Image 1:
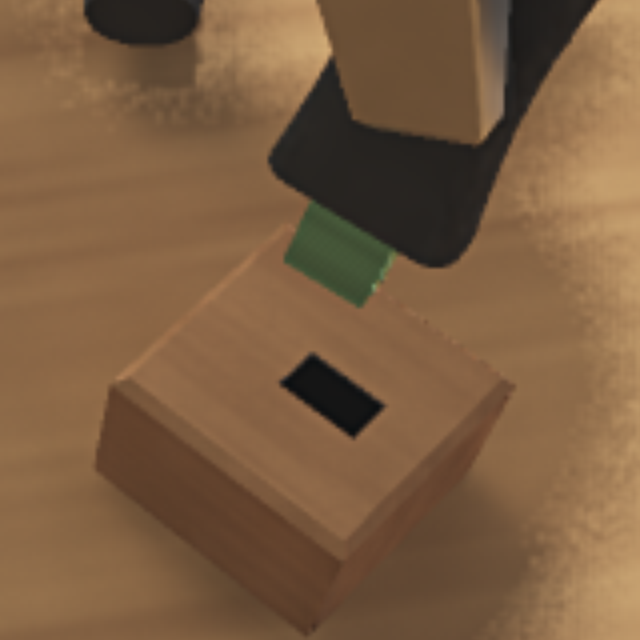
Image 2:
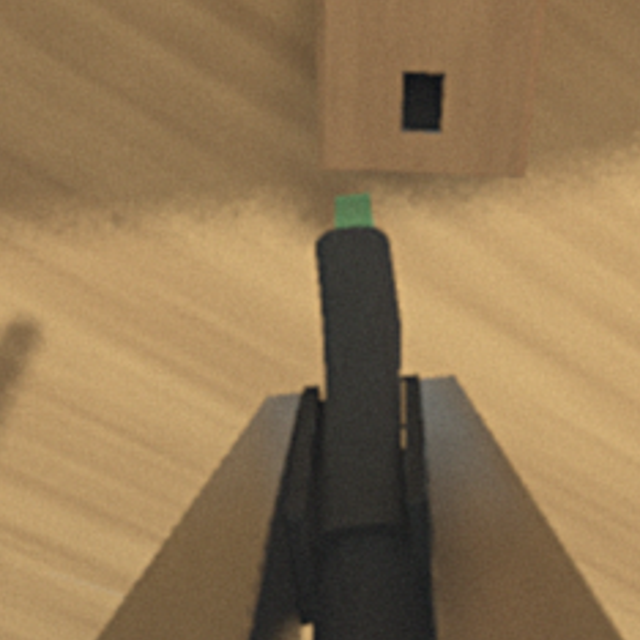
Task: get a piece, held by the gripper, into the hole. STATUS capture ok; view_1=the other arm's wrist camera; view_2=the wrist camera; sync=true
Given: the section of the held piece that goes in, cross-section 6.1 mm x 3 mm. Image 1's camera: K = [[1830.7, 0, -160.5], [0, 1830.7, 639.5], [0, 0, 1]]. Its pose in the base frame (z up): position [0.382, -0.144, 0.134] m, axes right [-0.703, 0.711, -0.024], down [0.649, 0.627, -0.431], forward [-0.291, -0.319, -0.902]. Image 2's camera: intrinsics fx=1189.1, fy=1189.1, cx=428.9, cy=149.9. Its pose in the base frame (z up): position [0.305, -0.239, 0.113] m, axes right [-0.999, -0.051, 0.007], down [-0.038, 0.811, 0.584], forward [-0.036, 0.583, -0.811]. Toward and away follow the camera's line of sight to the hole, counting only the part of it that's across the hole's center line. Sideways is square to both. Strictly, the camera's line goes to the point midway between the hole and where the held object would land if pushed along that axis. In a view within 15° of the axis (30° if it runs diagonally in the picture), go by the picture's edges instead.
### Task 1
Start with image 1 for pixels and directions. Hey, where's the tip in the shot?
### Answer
(332, 272)
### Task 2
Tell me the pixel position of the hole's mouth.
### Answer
(332, 394)
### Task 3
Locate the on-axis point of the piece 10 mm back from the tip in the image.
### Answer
(382, 172)
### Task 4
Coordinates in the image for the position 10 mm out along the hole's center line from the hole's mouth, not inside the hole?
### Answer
(362, 318)
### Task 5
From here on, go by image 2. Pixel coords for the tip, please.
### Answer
(356, 220)
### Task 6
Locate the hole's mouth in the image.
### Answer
(422, 103)
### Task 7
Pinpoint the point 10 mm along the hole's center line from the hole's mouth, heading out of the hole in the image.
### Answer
(422, 162)
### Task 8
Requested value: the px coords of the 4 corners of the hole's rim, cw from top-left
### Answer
(404, 72), (443, 73), (439, 132), (401, 131)
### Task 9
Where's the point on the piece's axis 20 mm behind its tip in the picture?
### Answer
(364, 408)
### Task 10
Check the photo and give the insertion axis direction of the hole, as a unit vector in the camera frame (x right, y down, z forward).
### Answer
[-0.01, -0.58, 0.81]
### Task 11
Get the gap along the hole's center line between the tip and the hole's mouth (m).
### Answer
0.020 m
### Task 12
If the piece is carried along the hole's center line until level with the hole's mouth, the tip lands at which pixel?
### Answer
(365, 91)
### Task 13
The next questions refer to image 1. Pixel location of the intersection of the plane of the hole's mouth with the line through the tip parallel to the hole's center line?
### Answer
(275, 432)
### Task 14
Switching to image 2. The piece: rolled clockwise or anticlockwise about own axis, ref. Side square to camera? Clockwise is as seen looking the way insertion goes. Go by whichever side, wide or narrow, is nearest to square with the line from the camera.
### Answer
anticlockwise
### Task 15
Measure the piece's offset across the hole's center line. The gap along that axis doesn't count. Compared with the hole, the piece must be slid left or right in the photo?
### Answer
Right
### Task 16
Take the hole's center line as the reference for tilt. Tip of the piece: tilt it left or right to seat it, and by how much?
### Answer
Right by 4°
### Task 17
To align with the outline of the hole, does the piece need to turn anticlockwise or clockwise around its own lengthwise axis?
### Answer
clockwise
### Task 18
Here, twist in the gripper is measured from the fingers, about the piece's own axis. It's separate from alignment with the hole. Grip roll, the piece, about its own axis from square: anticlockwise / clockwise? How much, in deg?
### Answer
0°
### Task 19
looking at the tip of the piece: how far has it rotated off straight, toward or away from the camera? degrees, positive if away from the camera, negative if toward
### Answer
-4°
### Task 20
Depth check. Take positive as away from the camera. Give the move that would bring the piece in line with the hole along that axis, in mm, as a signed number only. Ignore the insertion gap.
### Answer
+1
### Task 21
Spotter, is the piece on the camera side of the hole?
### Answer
Yes
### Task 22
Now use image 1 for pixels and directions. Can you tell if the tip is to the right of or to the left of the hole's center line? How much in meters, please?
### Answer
left, 0.003 m
